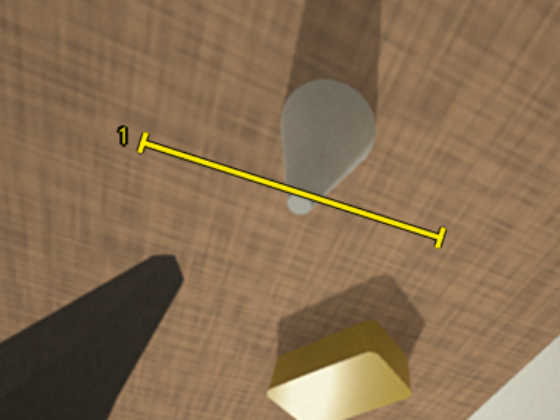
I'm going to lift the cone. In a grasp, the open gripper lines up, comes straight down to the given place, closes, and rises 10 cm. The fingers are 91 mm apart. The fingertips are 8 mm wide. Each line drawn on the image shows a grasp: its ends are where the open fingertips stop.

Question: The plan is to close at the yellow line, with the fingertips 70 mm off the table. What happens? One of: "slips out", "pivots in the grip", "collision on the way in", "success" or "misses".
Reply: success
